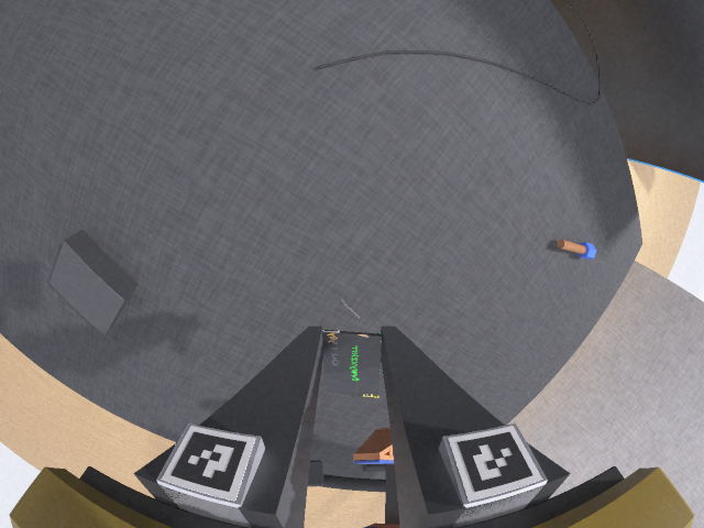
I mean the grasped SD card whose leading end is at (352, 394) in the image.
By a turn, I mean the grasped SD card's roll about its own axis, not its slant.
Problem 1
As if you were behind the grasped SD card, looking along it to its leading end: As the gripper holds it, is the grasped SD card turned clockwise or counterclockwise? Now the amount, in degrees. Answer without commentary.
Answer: Clockwise, 10 degrees
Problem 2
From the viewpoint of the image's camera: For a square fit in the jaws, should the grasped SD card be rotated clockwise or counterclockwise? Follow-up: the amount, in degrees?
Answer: Counterclockwise, 10 degrees
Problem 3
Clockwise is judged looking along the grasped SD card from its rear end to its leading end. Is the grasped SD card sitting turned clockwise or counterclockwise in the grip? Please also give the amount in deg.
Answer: Clockwise, 10 degrees
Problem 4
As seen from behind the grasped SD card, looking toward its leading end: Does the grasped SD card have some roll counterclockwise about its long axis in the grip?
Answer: No
